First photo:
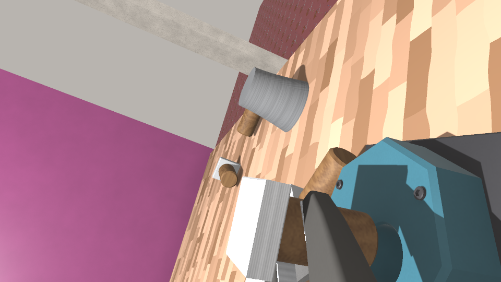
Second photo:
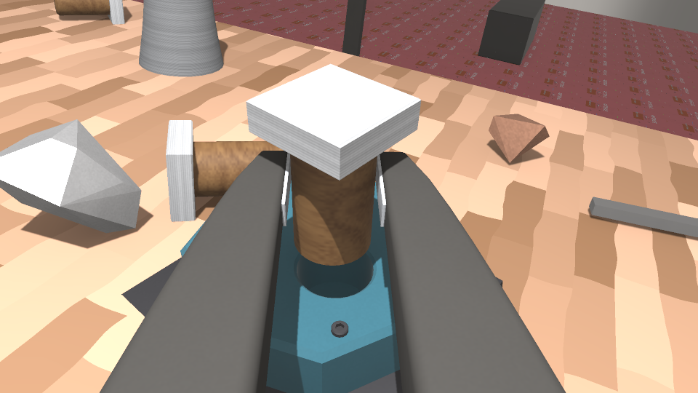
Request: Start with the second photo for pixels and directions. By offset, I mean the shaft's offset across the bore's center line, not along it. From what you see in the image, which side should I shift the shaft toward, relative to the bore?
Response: The right

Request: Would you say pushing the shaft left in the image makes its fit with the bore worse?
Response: Yes

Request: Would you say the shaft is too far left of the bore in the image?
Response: Yes

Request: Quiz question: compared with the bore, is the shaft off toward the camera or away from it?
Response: Away from it

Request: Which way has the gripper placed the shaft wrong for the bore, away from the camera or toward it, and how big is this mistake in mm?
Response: Away from the camera, 4.2 mm.

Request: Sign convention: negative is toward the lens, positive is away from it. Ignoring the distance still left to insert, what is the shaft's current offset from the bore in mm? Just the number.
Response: 4.2
